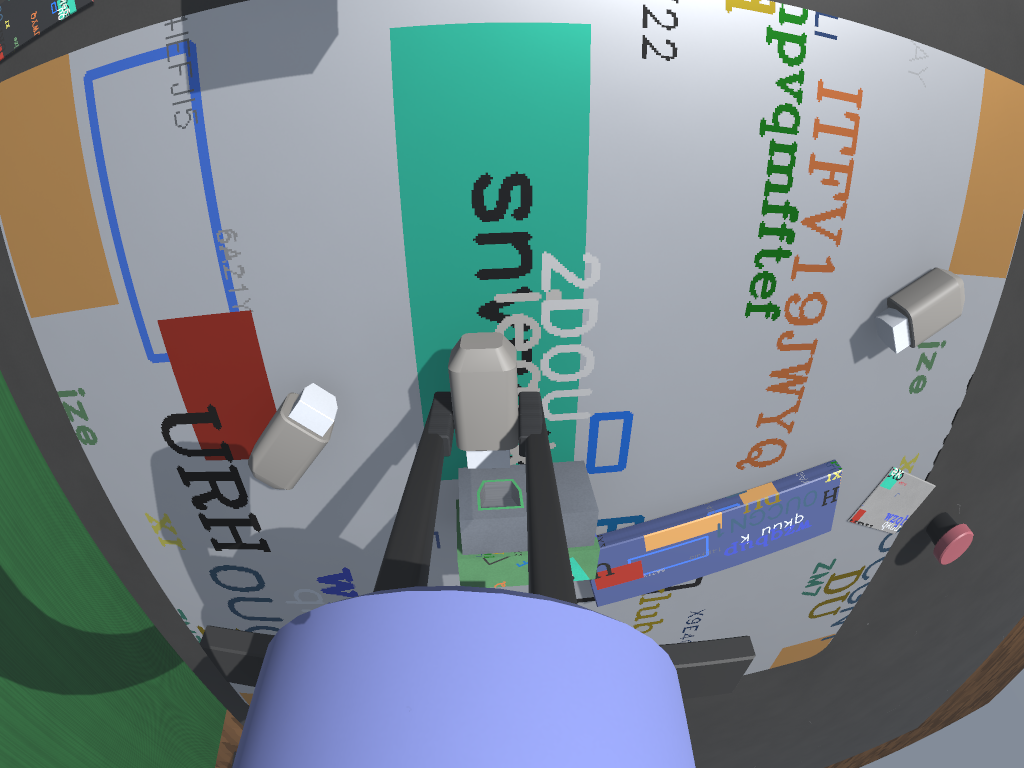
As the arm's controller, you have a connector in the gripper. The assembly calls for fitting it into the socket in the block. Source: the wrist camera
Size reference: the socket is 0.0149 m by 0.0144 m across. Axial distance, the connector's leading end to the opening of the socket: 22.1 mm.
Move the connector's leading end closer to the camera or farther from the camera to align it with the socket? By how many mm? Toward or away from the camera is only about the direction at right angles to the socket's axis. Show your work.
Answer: Tip at (489, 456), socket at (499, 494)
Gap along the axis ≈ 22.1 mm
Pushed straight in, it lands at (491, 501)
Its miss has a component of 7.0 px closer to the camera
Scale that way ≈ 1.81 px/mm
Offset = 7.0 / 1.81 = 3.9 mm
Answer: Farther, 3.9 mm
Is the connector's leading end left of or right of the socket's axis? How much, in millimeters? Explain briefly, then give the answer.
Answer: Tip at (489, 456), socket at (499, 494)
Gap along the axis ≈ 22.1 mm
Pushed straight in, it lands at (491, 501)
Its miss has a component of 8.5 px left
Scale that way ≈ 2.64 px/mm
Offset = 8.5 / 2.64 = 3.2 mm
Answer: Left, 3.2 mm
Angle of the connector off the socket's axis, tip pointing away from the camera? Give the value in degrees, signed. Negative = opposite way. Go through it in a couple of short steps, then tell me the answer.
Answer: Tip at (489, 456)
30 mm back along its center line: (484, 383)
If it were straight, that would be at (487, 383)
The difference has a component of 0.8 px farther from the camera
At about 1.64 px/mm, that's 0.8 / 1.64 = 0.5 mm
Its tail end leans asin(0.5 / 30) = 1° that way, so its tip points closer to the camera
Answer: -1
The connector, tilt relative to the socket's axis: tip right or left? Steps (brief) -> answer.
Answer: Tip at (489, 456)
30 mm back along its center line: (484, 383)
If it were straight, that would be at (487, 383)
The difference has a component of 3.1 px left
At about 3.1 px/mm, that's 3.1 / 3.1 = 1.0 mm
Its tail end leans asin(1.0 / 30) = 2° that way, so its tip points right
Answer: Right
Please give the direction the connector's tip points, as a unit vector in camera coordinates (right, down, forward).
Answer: [0.03, 0.86, 0.52]
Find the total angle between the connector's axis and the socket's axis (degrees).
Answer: 2°
